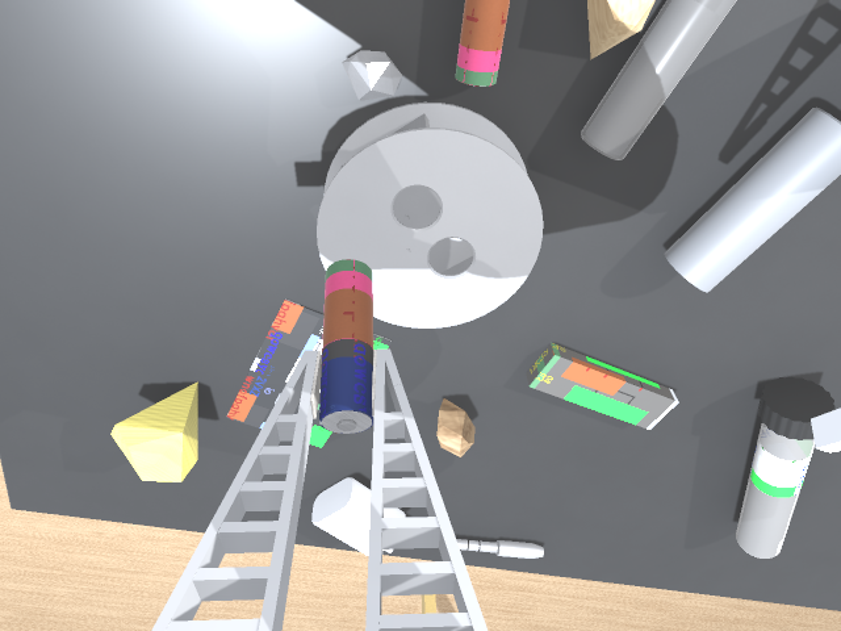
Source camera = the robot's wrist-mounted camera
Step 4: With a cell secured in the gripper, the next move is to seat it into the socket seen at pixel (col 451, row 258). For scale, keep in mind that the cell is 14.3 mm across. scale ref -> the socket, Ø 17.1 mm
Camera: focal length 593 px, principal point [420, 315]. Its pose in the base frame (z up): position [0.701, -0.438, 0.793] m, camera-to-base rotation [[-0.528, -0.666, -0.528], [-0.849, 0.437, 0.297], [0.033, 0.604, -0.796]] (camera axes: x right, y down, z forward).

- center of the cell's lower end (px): [349, 273]
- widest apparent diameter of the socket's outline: 45 px
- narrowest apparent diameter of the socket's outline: 38 px
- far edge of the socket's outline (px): [450, 277]
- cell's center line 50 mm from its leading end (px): [347, 422]
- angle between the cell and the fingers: 17°
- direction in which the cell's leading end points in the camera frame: [-0.06, -0.81, 0.58]
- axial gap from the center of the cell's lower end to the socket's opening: 38.6 mm
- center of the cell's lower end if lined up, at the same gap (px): [460, 320]
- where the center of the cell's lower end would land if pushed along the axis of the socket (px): [355, 214]
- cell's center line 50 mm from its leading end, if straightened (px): [336, 388]
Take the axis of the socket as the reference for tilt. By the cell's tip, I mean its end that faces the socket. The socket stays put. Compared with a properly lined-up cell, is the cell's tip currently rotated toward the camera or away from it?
The tip is rotated 17° toward the camera.
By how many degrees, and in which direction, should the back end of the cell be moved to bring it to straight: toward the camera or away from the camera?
17°, toward the camera
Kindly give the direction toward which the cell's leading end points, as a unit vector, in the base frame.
[0.26, -0.13, -0.96]
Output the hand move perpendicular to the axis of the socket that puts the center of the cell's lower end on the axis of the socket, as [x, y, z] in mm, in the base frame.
[-34.7, -19.6, 0.0]
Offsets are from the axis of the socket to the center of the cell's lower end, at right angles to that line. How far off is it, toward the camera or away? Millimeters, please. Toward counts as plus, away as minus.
+19.3 mm
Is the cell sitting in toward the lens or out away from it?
in
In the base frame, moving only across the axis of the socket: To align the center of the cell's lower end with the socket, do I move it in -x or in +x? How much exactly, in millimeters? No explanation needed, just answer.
-x, 34.7 mm
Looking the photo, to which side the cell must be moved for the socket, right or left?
Right
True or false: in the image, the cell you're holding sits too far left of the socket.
True
